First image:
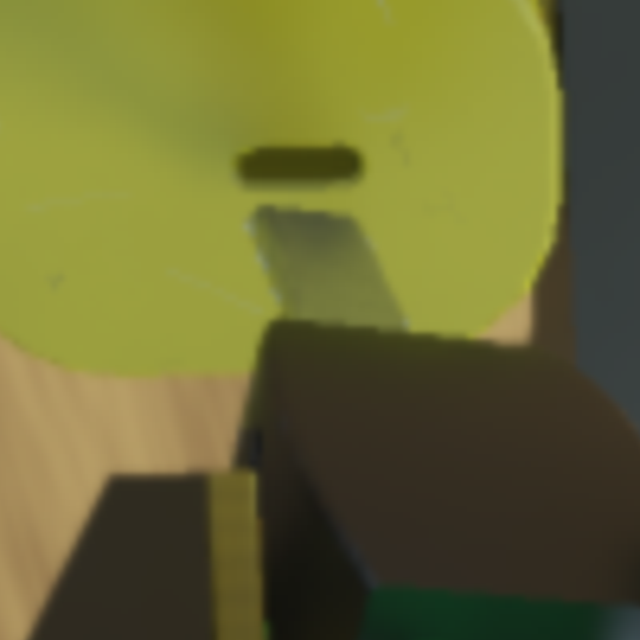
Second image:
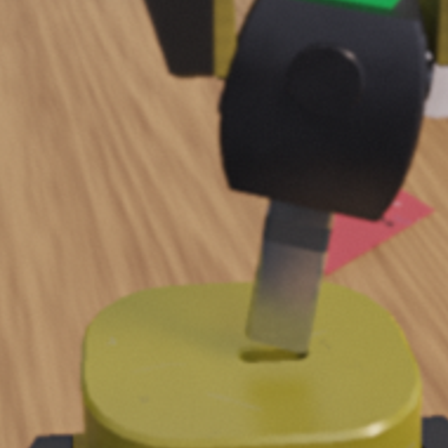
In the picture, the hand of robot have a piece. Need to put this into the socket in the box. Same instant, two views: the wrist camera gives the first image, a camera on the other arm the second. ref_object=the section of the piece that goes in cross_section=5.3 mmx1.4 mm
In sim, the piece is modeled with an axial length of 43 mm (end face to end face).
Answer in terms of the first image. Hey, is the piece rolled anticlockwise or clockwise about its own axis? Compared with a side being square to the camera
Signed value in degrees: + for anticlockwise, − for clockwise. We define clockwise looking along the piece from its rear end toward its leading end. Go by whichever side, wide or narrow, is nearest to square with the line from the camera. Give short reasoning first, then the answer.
Across its leading end, its midline runs from (246, 218) to (360, 231)
Square to the camera, that would run from (249, 250) to (358, 198)
So it's rolled about 35° clockwise
So: -35

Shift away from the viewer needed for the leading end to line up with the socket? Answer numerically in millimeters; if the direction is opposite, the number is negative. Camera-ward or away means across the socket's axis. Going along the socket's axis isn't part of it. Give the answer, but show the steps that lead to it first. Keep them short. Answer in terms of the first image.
The first image: leading end at (304, 224), socket at (298, 167)
The second image: leading end at (276, 341), socket at (272, 353)
Let g be the gap along the axis, d the offset away from the first image's camera, and s the offset to the right in the first image
s ≈ 0.0 mm
In the first image it looks 2.3 mm out along the axis: 0.49 g + 0.87 d = 2.3
In the second image it looks 0.9 mm out along the axis: 0.81 g - 0.58 d + 0.12 s = 0.9
Solving: g = 2.1 mm, d = 1.4 mm
So: -1.4

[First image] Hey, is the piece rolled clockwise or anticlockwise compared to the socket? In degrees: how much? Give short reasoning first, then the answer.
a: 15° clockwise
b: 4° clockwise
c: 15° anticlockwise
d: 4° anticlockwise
Across its leading end, its midline runs from (246, 218) to (360, 231)
Matched to the socket, that would run from (245, 232) to (362, 216)
So it's rolled about 15° clockwise
So: a
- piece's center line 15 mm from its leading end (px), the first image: (393, 428)
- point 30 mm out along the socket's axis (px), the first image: (346, 629)
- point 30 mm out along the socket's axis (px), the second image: (267, 11)
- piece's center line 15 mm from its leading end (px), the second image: (307, 175)
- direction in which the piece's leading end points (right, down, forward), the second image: [-0.11, 0.95, 0.28]
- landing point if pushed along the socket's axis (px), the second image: (276, 364)
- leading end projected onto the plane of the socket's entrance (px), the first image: (301, 198)

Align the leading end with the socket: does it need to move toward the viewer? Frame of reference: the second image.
no

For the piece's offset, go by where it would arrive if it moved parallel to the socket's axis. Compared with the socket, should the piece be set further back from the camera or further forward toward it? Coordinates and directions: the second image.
Further back
